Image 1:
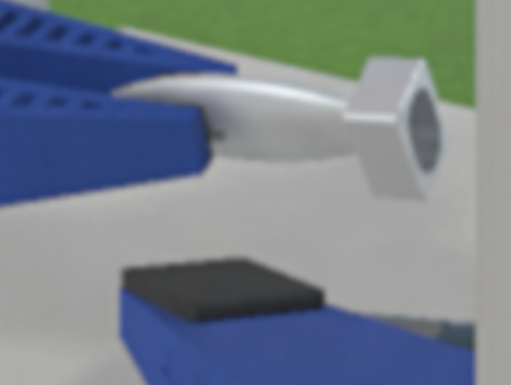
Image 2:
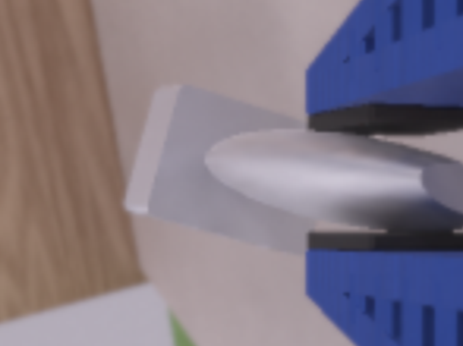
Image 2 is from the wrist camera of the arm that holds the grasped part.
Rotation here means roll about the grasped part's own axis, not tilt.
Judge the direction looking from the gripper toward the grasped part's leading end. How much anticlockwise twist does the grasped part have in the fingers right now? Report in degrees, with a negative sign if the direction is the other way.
-15
